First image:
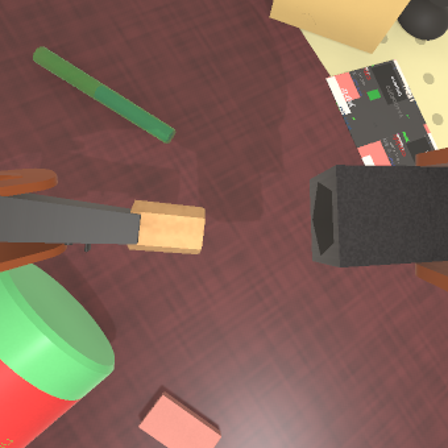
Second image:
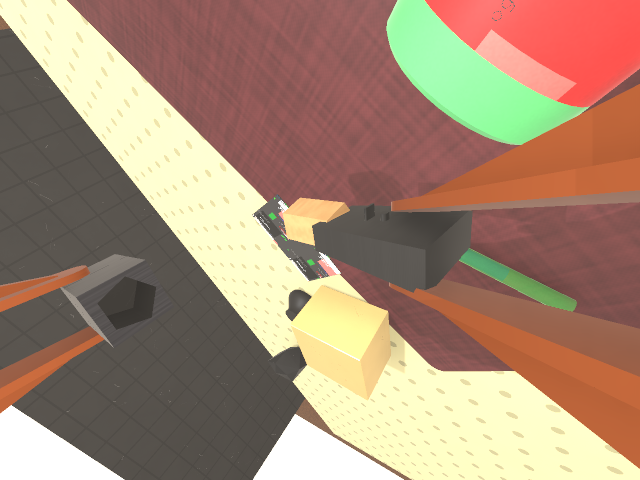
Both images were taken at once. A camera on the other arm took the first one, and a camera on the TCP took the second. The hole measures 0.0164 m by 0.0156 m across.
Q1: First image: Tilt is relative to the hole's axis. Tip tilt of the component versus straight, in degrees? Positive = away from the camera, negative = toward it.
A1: +4°

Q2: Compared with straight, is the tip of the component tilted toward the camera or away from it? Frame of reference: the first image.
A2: The tip is tilted 4° away from the camera.

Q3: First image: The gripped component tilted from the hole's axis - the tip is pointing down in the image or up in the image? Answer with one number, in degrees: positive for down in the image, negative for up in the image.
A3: +7

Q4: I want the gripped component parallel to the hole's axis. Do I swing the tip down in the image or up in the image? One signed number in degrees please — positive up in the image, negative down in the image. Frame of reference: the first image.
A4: +7

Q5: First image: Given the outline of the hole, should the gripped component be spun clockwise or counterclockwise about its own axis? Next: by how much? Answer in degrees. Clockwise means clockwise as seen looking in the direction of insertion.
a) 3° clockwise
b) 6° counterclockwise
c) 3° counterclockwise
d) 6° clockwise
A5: b

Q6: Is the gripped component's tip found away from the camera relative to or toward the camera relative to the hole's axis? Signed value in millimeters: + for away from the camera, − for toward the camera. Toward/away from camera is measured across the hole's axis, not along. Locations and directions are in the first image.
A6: +55.6

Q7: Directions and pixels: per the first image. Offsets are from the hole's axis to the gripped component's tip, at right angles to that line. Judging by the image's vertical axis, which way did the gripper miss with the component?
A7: Down
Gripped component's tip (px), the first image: (202, 231)
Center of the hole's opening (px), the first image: (322, 218)
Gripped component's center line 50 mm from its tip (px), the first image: (24, 215)
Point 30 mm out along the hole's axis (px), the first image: (173, 222)
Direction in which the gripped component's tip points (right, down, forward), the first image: [0.94, 0.11, 0.33]
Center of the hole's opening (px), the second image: (130, 302)
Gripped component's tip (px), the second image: (297, 219)
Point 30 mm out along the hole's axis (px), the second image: (169, 322)
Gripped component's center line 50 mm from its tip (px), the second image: (425, 243)
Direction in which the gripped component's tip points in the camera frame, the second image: [-0.73, -0.17, 0.66]
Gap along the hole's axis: 25.4 mm
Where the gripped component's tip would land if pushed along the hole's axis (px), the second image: (256, 221)
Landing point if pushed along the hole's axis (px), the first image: (278, 229)
